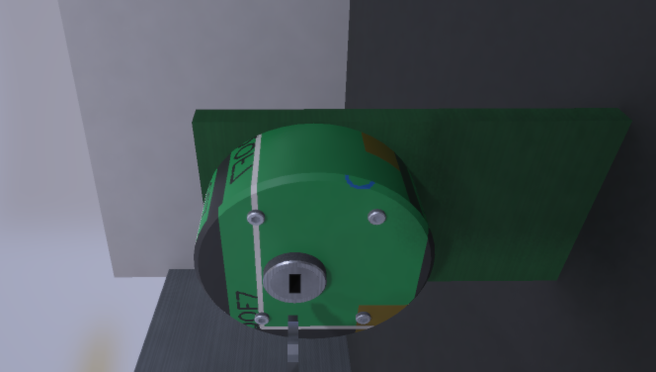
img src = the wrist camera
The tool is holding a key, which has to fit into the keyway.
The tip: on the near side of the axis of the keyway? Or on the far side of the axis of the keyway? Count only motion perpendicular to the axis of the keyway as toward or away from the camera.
Far side
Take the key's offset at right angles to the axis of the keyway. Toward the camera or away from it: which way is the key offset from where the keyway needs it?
Away
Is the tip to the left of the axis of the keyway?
Yes
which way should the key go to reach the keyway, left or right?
right
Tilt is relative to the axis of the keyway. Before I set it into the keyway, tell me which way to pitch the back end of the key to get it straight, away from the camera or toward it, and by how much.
Away from the camera by 4°
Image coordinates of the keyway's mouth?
(294, 283)
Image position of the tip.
(293, 318)
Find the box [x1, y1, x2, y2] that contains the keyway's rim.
[288, 273, 301, 293]
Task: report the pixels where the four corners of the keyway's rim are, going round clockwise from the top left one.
(288, 273), (301, 273), (300, 293), (288, 293)
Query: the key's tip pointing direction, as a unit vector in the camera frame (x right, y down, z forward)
[0.00, -0.50, 0.87]
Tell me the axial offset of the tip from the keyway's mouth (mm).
8 mm
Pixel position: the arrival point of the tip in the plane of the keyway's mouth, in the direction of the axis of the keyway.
(292, 293)
